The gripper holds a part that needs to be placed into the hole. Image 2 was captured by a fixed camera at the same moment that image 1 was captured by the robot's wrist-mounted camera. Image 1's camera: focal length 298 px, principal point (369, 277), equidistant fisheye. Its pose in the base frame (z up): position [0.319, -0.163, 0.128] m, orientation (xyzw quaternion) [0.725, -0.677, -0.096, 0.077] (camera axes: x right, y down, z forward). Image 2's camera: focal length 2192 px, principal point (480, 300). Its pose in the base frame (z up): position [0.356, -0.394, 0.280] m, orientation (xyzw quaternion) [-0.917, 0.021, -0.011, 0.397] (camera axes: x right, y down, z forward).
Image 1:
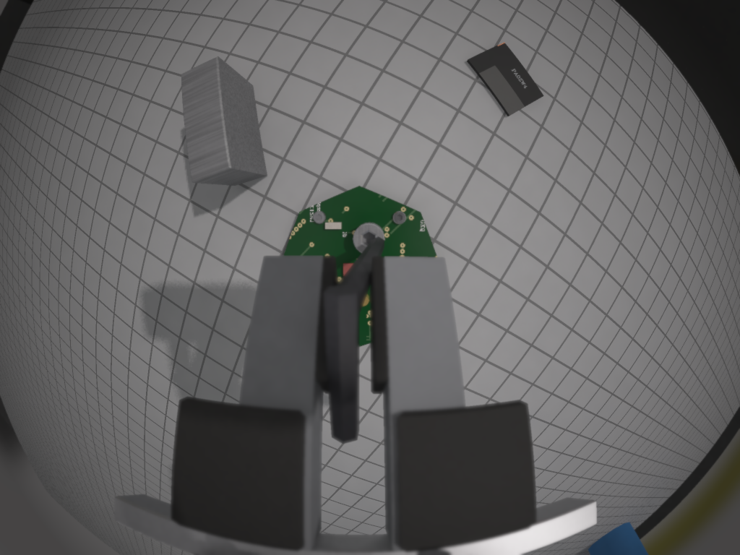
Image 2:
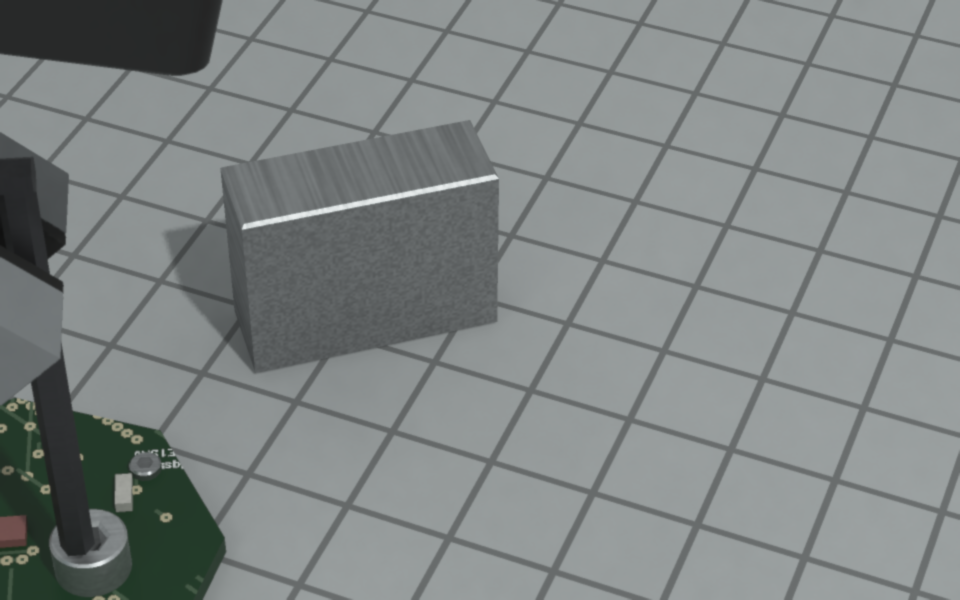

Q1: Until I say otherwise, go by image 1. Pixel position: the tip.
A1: (378, 243)
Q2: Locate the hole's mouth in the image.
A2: (368, 239)
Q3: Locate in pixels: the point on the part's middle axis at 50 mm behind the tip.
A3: (361, 273)
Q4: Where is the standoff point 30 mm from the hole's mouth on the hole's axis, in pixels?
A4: (365, 251)
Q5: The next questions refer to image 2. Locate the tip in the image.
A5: (77, 546)
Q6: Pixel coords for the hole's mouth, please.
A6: (88, 536)
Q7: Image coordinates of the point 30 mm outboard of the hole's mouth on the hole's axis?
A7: (64, 406)
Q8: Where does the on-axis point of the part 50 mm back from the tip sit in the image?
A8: (35, 303)
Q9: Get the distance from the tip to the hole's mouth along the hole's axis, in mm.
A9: 2.1 mm
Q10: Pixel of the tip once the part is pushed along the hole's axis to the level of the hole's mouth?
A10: (79, 555)
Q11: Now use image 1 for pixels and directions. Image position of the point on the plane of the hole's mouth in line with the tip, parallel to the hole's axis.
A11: (378, 242)
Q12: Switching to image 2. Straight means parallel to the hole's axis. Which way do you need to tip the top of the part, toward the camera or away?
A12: toward
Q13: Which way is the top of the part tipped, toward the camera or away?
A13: away
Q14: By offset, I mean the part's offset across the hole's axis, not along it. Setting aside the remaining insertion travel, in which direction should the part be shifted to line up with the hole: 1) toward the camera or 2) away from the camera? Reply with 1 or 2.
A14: 2
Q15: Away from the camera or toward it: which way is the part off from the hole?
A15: toward
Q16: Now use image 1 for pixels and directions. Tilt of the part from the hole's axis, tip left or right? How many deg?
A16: right, 4 deg
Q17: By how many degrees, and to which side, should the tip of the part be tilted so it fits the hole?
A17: 4° to the left
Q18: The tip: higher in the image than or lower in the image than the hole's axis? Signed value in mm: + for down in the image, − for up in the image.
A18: +1.3
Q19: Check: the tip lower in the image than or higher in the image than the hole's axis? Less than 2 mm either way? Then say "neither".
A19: neither
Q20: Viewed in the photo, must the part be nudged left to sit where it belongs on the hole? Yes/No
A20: Yes
